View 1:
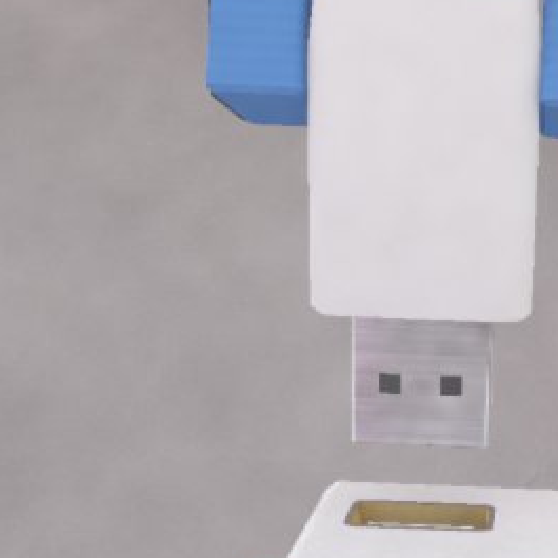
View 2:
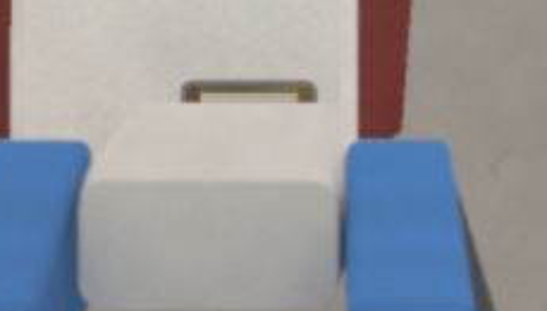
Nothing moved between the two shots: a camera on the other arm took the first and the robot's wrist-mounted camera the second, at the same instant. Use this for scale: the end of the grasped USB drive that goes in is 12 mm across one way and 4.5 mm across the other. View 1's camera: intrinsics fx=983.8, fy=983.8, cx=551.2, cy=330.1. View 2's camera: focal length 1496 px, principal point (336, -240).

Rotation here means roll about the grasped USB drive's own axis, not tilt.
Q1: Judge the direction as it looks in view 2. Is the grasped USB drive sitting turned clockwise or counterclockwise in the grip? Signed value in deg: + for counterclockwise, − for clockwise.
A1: 0
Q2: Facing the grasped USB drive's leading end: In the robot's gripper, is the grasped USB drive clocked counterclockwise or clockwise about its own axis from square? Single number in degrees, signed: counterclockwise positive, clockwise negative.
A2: 0
